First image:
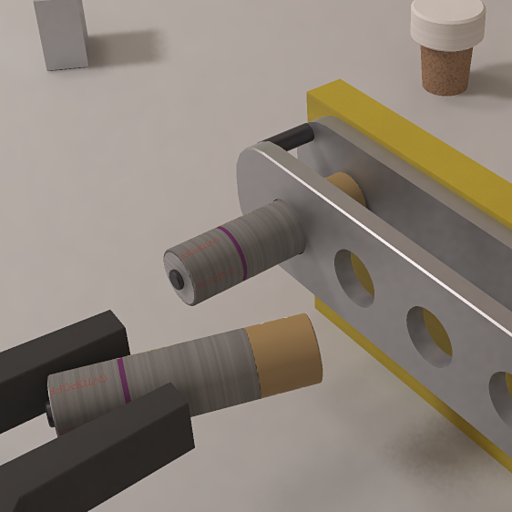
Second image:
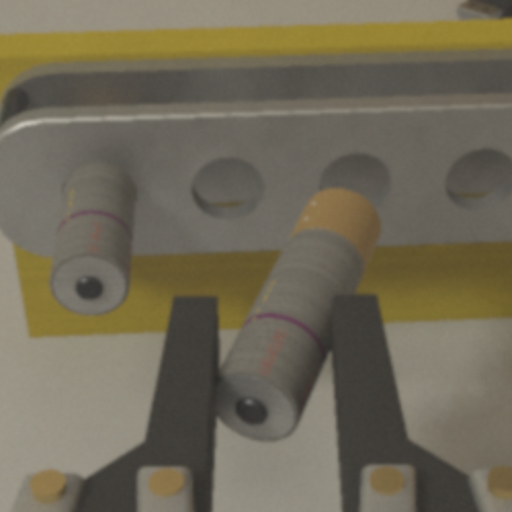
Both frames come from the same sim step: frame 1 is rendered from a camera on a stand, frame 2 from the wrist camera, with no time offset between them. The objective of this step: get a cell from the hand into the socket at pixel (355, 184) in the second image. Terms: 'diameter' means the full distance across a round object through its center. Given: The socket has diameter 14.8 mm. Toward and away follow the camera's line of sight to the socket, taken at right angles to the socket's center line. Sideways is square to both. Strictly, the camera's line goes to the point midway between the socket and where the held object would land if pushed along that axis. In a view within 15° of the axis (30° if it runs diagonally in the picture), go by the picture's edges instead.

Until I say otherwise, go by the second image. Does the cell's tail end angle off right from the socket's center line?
No
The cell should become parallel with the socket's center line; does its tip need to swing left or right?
Left
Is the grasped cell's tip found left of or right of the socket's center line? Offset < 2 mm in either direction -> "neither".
Left
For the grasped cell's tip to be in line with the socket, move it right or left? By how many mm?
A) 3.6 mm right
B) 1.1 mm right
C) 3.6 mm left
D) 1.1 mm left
A
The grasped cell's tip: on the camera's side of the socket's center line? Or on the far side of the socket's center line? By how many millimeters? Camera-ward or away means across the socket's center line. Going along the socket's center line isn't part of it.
Camera's side, 10.1 mm
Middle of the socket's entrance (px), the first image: (429, 337)
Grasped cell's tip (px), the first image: (313, 347)
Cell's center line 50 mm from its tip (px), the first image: (54, 413)
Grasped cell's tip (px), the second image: (343, 220)
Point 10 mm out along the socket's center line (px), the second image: (360, 212)
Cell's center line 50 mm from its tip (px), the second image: (253, 408)
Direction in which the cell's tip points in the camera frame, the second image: [0.31, -0.61, 0.73]
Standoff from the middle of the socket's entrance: 26.5 mm
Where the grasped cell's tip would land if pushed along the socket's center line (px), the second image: (329, 145)
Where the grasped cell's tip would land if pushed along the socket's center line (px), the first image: (413, 291)
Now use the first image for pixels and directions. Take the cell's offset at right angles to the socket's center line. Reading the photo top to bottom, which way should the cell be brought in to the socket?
Toward the bottom
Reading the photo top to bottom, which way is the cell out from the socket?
Toward the top
